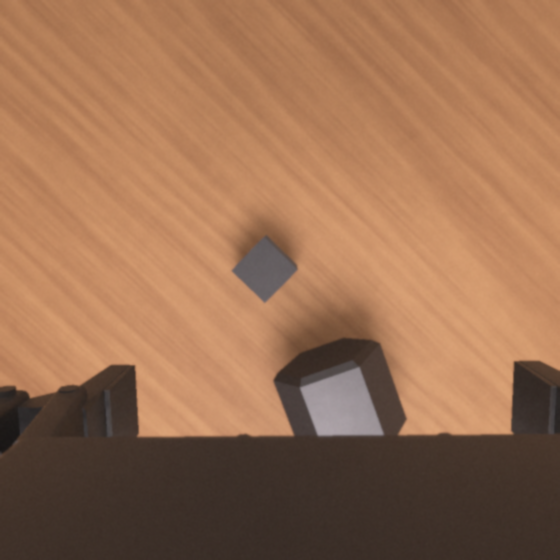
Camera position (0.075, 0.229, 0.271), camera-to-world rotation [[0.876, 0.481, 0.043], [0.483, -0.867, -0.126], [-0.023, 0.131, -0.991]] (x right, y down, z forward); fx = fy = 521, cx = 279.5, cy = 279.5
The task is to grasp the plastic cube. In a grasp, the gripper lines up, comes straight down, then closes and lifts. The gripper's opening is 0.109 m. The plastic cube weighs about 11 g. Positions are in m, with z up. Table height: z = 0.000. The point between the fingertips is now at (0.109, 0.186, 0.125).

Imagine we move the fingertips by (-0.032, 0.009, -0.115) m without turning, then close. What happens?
It's held firmly, and lifts cleanly.

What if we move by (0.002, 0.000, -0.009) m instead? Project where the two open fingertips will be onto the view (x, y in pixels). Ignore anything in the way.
(151, 390) and (503, 387)
